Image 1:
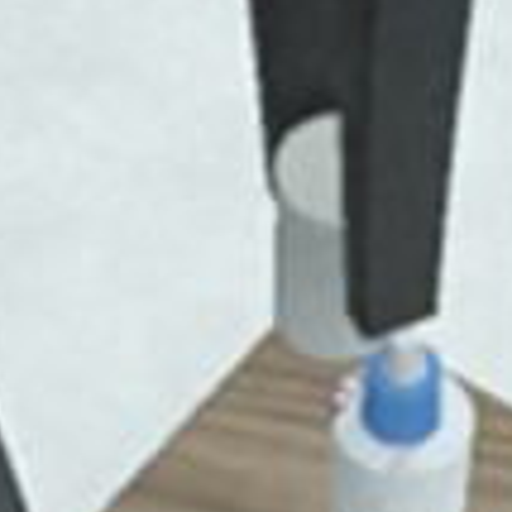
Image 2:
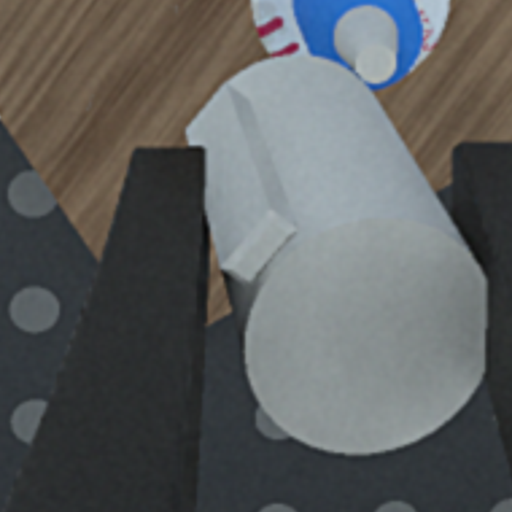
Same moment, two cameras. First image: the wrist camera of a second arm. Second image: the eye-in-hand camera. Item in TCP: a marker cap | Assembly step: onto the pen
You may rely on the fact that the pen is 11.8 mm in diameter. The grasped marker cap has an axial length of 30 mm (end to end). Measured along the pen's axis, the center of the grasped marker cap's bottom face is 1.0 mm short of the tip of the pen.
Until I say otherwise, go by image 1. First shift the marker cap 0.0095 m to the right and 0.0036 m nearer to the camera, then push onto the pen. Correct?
Not yet. Swing the marker cap's tail end 2° to the left and 5° further from the camera, pivoting on its leading end. Then make that move, and push it straight on.
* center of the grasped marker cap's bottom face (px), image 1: (334, 309)
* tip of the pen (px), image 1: (405, 336)
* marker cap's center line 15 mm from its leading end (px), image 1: (339, 243)
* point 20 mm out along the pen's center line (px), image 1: (410, 237)
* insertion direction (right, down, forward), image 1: [0.06, 0.64, 0.77]
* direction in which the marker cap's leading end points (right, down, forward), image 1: [0.02, 0.57, 0.82]
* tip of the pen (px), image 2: (375, 64)
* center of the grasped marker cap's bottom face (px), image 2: (291, 146)
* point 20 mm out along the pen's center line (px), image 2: (413, 163)
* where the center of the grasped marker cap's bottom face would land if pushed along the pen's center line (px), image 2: (290, 141)
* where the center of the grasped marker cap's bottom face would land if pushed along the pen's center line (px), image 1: (334, 313)
